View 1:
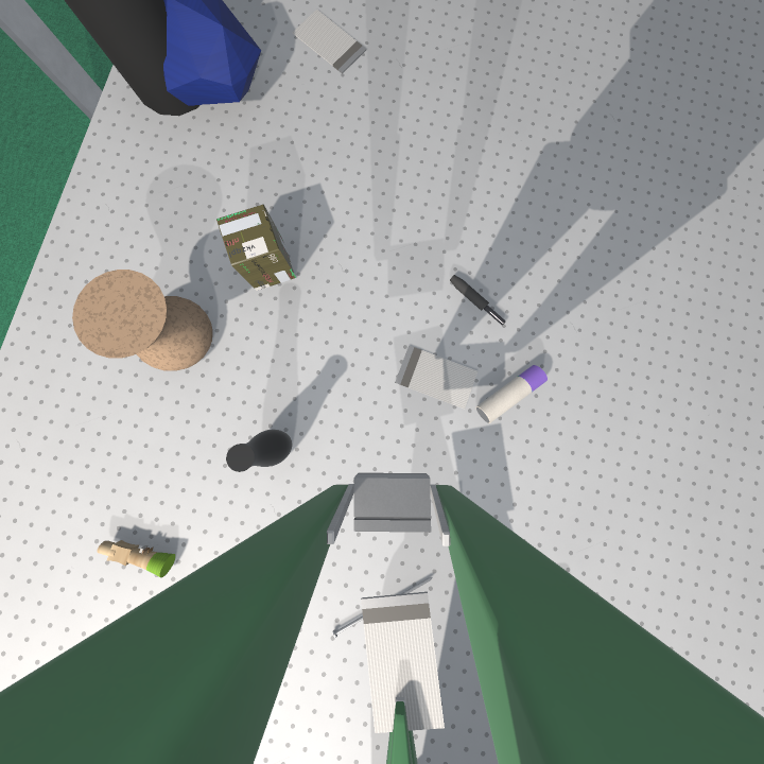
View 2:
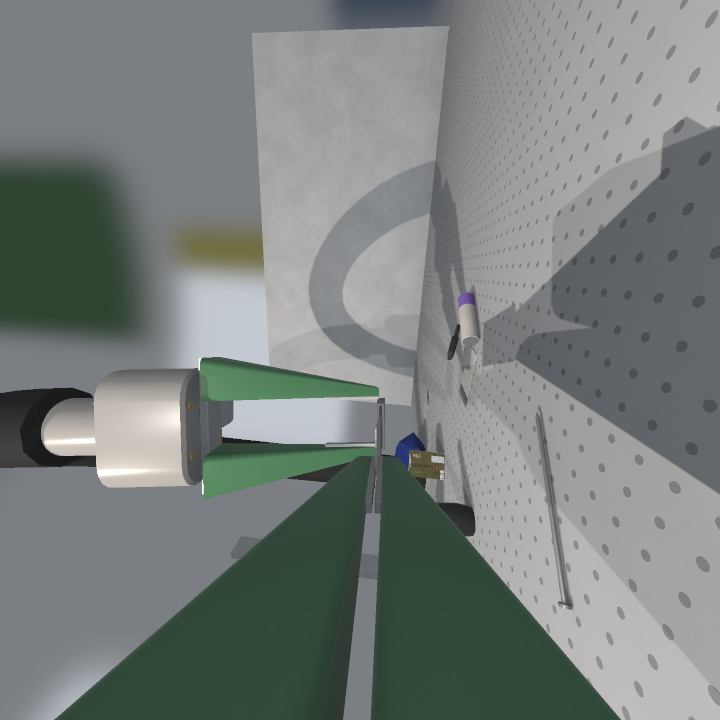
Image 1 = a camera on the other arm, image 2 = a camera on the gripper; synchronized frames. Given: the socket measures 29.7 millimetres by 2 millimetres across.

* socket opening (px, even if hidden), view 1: x=392, y=529
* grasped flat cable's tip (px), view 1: x=394, y=595
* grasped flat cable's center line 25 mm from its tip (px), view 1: x=401, y=658
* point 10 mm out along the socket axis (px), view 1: x=392, y=553
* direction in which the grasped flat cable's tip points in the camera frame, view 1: [-0.12, -0.99, 0.10]
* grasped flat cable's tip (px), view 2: x=380, y=438
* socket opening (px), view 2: x=380, y=427
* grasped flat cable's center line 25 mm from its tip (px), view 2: x=378, y=448
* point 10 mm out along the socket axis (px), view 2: x=380, y=431
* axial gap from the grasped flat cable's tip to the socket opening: 27.5 mm
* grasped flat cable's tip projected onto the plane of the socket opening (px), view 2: x=381, y=426
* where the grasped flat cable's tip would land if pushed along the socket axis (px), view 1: x=393, y=529
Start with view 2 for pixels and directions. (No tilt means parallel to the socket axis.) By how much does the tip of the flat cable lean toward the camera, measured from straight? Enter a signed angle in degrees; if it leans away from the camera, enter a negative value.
-6°
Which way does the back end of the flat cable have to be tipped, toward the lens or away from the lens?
Away from the lens
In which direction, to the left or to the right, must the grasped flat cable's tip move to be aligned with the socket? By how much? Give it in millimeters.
0.4 mm left
